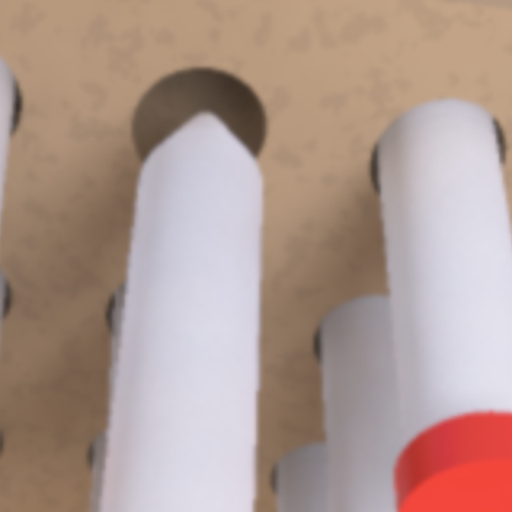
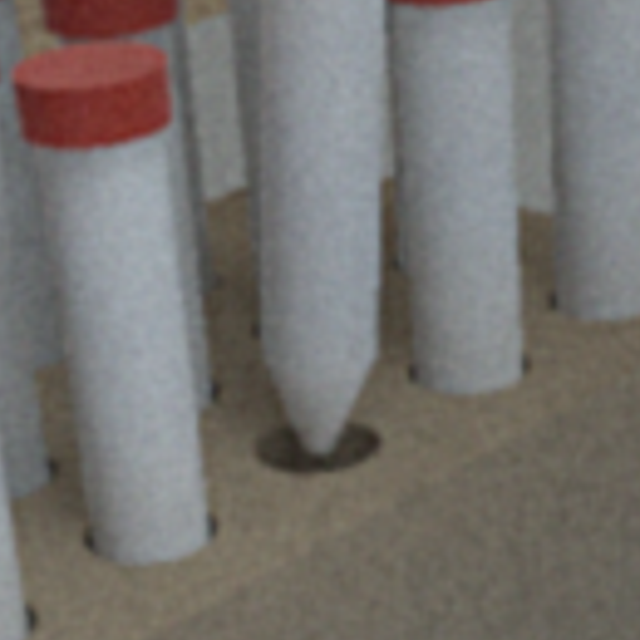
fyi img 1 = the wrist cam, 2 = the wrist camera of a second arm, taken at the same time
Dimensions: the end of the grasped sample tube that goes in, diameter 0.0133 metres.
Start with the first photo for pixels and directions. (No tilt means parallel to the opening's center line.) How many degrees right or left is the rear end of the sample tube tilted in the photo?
2° left.

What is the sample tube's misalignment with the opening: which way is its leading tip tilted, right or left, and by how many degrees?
Right, 2 degrees

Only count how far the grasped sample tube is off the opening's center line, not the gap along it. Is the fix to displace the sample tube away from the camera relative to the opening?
Yes

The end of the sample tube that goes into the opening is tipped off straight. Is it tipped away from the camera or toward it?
away

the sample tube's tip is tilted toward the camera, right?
no

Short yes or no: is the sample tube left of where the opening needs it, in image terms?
No
